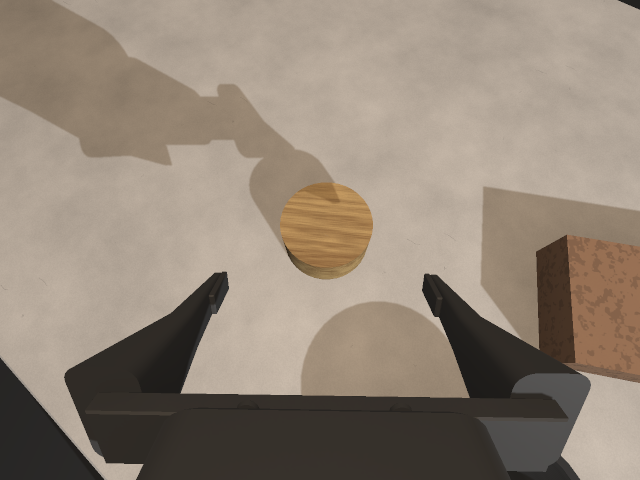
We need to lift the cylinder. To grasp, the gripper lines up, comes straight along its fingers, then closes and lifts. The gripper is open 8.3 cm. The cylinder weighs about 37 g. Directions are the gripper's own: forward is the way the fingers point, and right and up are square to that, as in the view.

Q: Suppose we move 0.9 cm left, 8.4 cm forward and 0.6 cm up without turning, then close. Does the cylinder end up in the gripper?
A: Yes

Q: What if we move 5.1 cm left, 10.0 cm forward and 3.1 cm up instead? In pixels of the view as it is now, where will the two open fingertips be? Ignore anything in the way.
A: [186, 160] and [311, 160]

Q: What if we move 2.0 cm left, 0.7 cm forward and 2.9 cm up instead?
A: [177, 209] and [379, 210]

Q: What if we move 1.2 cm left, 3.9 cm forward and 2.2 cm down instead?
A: [229, 277] and [378, 278]

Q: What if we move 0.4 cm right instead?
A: [237, 280] and [432, 282]
